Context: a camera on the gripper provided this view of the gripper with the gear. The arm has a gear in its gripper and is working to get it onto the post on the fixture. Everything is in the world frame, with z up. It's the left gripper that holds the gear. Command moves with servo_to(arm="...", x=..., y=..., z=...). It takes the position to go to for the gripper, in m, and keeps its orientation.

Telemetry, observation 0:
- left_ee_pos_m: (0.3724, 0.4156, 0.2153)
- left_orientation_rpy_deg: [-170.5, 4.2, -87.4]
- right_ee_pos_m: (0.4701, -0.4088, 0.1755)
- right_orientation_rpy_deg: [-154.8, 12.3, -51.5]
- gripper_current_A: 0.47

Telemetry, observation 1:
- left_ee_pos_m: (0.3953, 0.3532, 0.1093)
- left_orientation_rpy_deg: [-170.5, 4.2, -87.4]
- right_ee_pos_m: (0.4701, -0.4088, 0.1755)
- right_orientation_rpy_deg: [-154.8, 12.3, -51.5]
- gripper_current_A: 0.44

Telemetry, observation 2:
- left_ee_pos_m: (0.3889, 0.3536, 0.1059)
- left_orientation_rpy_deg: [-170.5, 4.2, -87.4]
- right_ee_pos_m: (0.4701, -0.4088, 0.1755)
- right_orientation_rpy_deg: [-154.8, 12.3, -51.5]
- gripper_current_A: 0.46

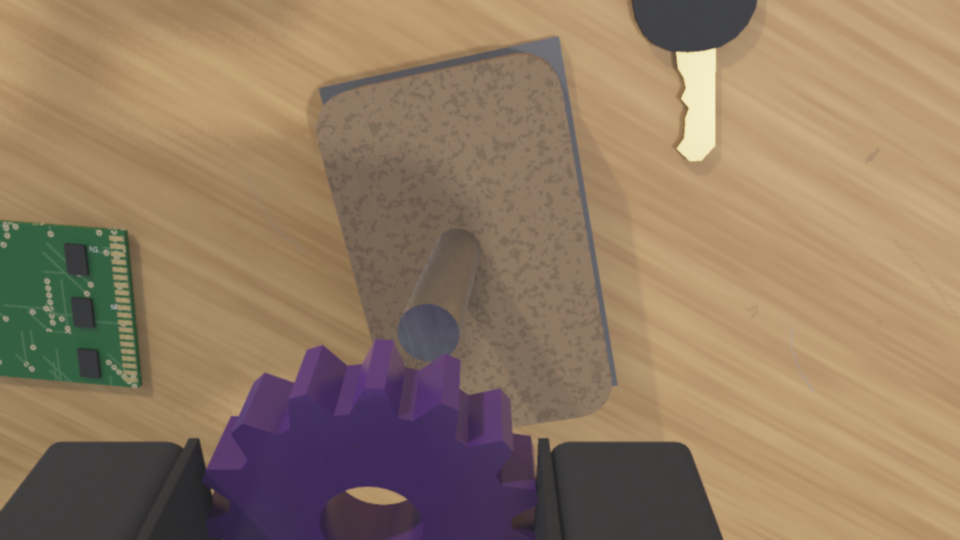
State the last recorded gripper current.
0.46 A
